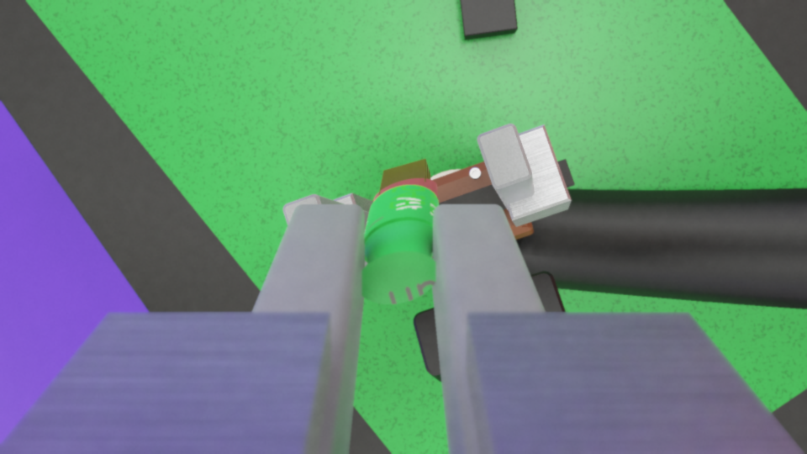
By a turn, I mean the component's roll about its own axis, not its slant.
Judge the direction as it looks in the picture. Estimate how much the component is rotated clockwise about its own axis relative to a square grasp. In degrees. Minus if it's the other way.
-17
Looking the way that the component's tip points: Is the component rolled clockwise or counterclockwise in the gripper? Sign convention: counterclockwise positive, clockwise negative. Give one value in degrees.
17
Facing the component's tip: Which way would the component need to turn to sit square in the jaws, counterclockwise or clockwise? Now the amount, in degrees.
17° counterclockwise
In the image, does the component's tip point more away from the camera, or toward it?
Away
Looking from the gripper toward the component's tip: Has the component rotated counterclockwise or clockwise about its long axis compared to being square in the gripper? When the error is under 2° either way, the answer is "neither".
Counterclockwise
